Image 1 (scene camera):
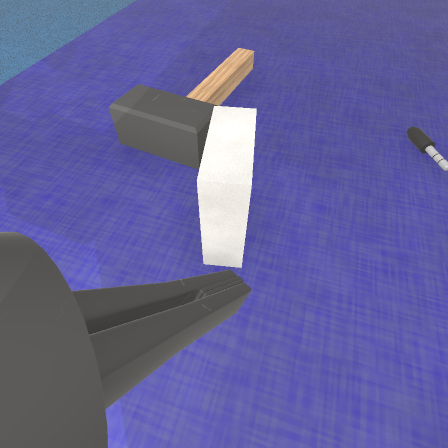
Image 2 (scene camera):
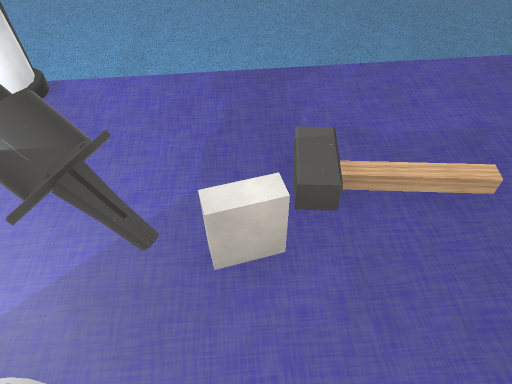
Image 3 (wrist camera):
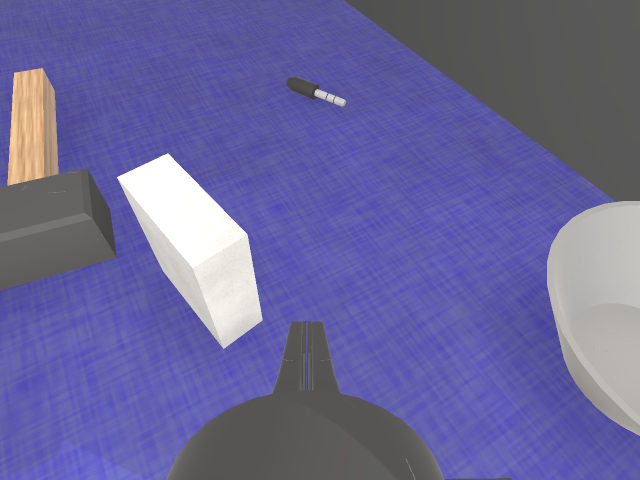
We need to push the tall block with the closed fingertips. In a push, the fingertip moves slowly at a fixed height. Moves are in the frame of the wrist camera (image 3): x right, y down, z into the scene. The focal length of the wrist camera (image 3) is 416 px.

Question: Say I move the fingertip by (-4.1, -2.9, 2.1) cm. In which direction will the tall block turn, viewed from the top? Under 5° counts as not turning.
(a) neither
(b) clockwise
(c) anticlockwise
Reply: a
